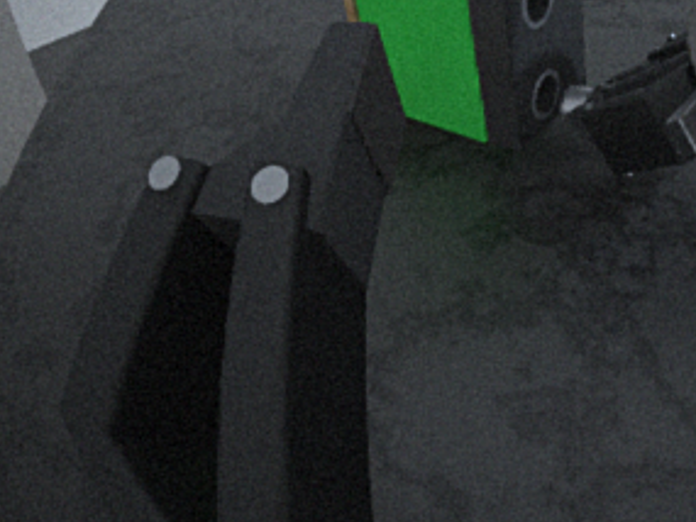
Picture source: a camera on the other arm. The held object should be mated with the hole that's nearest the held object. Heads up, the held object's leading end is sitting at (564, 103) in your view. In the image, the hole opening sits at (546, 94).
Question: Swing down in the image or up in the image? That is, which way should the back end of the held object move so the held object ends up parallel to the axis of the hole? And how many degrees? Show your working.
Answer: Tip at (564, 103)
10 mm back along its center line: (586, 107)
If it were straight, that would be at (585, 108)
The difference has a component of 1.8 px up in the image
At about 2.38 px/mm, that's 1.8 / 2.38 = 0.8 mm
Its back end leans asin(0.8 / 10) = 5° that way, so its tip points down in the image
Answer: down, 5°

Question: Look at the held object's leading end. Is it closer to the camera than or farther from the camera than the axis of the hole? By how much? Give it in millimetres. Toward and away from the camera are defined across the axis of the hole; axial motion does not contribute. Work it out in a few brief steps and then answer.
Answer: Tip at (564, 103), hole at (546, 94)
Gap along the axis ≈ 4.8 mm
Pushed straight in, it lands at (555, 100)
Its miss has a component of 10.1 px farther from the camera
Scale that way ≈ 1.11 px/mm
Offset = 10.1 / 1.11 = 9.1 mm
Answer: farther, 9.1 mm

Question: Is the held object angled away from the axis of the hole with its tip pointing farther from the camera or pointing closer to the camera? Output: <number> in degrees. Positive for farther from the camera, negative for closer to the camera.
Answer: -6
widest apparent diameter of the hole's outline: 41 px
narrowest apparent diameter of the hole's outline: 20 px
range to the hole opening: 23.3 cm
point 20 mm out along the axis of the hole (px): (588, 105)
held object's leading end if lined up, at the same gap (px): (556, 97)
